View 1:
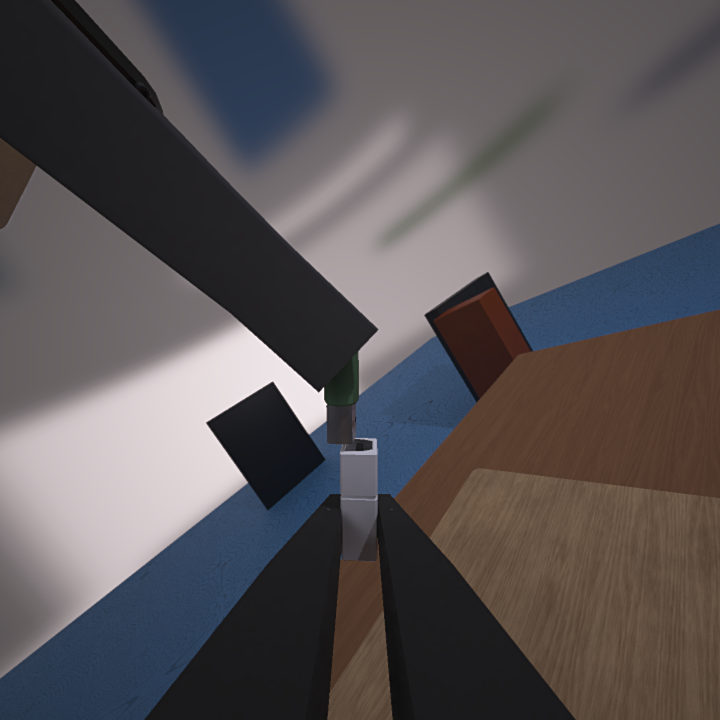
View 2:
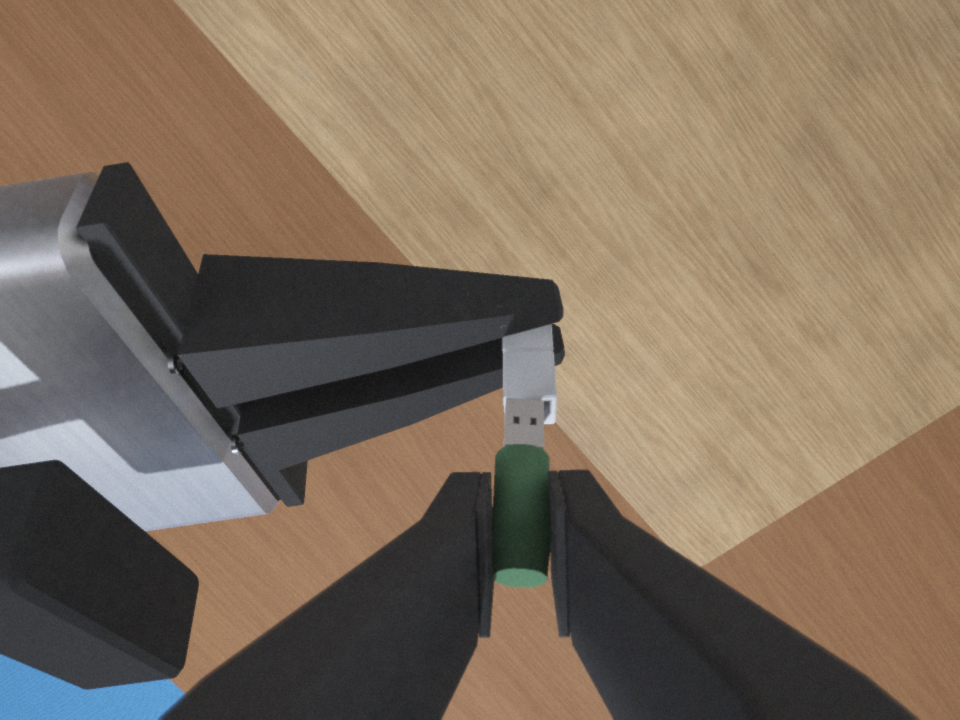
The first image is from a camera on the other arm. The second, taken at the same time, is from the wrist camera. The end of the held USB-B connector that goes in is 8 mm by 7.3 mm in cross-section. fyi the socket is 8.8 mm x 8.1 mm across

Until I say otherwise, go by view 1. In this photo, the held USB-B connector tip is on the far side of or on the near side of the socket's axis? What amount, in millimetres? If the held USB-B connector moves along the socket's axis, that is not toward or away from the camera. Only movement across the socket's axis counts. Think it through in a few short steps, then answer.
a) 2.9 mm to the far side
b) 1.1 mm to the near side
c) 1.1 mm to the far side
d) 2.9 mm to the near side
View 1: leading end at (342, 438), socket at (359, 445)
View 2: leading end at (523, 408), socket at (530, 411)
Let g be the gap along the axis, d the offset away from view 1's camera, and s the offset to the right in view 1
s ≈ -5.2 mm
In view 1 it looks 1.8 mm out along the axis: 0.92 g + 0.4 d + 0.01 s = 1.8
In view 2 it looks -1.5 mm across the axis (right is positive): 1.0 d + 0.07 s = -1.5
Solving: g = 2.5 mm, d = -1.1 mm
=> b
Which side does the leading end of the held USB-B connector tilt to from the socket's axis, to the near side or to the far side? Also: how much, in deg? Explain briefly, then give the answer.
If it were straight, the held USB-B connector would be seen about 68° from end-on
It's seen about 65° from end-on
Its tail end leans 68 - 65 = 3° to the near side, so its leading end points to the far side
=> far side, 3 deg
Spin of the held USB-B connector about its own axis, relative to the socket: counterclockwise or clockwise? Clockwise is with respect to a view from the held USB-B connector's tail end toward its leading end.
clockwise
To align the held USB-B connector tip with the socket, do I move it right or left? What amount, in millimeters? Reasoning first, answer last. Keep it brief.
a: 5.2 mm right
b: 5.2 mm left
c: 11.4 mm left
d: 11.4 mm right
Leading end at (342, 438), socket at (359, 445)
Gap along the axis ≈ 2.5 mm
Pushed straight in, it lands at (342, 446)
Its miss has a component of 16.7 px left
Scale that way ≈ 3.23 px/mm
Offset = 16.7 / 3.23 = 5.2 mm
=> a
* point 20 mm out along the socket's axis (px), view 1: (359, 381)
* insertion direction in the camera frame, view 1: [0.01, 0.99, 0.10]
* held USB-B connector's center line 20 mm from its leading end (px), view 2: (521, 491)
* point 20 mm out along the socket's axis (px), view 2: (533, 491)
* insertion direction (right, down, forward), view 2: [0.01, -0.78, 0.63]
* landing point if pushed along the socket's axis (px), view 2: (522, 398)
